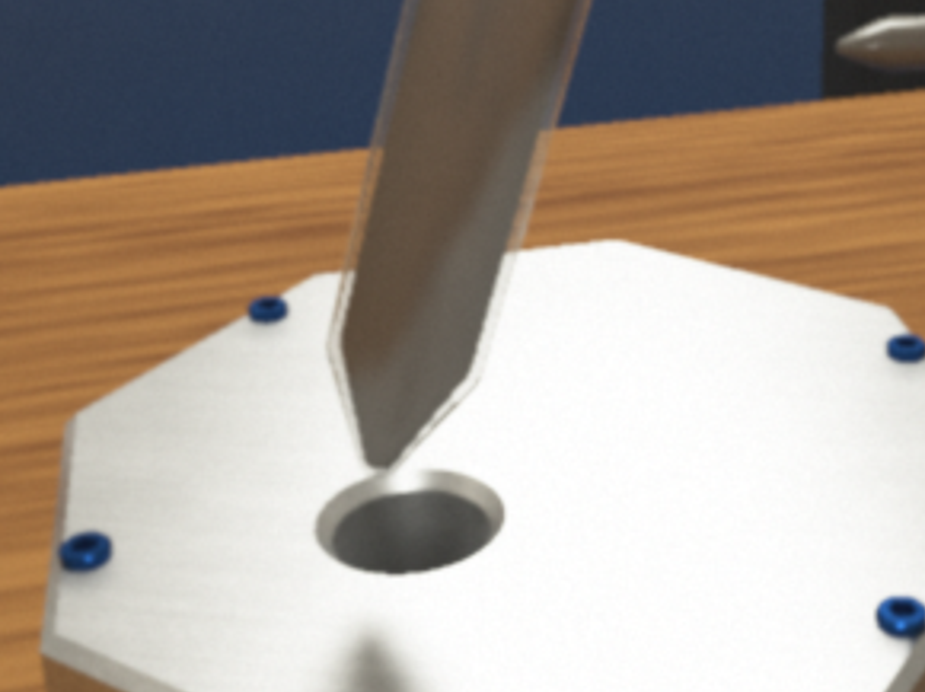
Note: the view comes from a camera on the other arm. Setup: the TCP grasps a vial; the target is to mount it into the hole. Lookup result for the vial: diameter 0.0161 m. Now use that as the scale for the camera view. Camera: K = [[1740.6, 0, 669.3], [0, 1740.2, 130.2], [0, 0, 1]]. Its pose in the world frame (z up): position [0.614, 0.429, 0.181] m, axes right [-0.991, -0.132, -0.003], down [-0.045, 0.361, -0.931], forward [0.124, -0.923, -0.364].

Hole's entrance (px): (411, 518)
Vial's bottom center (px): (377, 465)
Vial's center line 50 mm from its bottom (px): (485, 46)
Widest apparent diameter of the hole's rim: 160 px
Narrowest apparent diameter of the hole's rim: 89 px
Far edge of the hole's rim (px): (407, 476)
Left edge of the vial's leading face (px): (358, 463)
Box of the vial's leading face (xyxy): [358, 452, 396, 478]
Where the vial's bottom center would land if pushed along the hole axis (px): (383, 552)
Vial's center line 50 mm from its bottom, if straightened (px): (343, 4)

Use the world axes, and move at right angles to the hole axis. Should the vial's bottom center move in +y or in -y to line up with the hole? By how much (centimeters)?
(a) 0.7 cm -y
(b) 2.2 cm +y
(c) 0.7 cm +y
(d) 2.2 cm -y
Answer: a

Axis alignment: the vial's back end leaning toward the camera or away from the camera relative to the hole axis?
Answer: Toward

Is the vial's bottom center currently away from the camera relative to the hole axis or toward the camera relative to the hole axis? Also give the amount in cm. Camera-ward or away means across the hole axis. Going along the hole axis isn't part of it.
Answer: Toward, 0.6 cm

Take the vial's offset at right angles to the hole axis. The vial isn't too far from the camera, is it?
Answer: No, it isn't.

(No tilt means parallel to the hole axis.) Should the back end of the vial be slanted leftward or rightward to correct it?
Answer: It should be slanted leftward.

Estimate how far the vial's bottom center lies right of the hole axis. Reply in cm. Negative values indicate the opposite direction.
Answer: -0.3

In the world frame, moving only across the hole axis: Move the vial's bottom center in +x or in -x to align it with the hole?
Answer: -x

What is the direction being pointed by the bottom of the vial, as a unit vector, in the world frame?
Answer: [0.29, -0.08, -0.95]

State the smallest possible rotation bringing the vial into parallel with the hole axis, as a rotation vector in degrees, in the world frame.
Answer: [4, 17, 0]
